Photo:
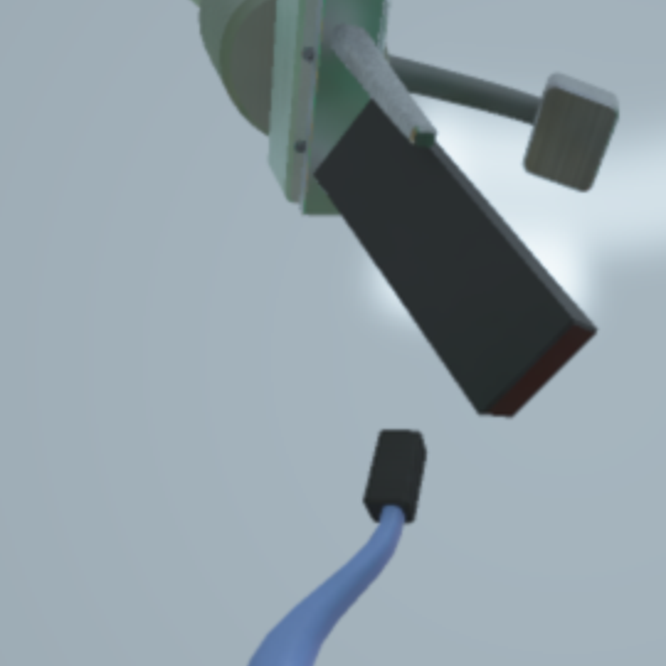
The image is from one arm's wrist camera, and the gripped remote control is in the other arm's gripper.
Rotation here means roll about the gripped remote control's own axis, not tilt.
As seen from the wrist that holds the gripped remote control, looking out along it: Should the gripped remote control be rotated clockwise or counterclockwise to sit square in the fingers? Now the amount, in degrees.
28° clockwise
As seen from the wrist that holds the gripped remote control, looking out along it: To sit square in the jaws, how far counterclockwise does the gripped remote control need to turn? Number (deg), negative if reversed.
-28
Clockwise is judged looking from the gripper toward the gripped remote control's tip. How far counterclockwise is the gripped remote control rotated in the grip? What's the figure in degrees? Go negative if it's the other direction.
28
